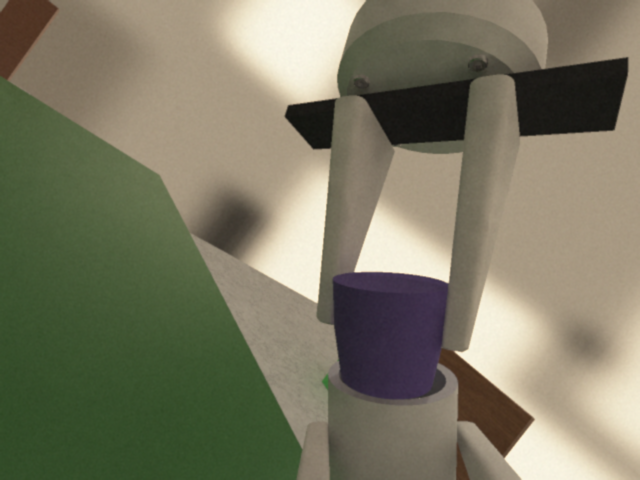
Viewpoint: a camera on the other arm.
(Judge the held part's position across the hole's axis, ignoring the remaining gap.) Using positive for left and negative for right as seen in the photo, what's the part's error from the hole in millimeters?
+1.5 mm
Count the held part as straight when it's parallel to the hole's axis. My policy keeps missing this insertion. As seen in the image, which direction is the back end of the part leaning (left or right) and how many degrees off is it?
Right, 2 degrees
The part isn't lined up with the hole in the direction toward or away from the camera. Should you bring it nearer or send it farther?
Farther
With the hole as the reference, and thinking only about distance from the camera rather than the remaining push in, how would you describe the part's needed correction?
Further from the camera
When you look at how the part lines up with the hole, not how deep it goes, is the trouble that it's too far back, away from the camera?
No
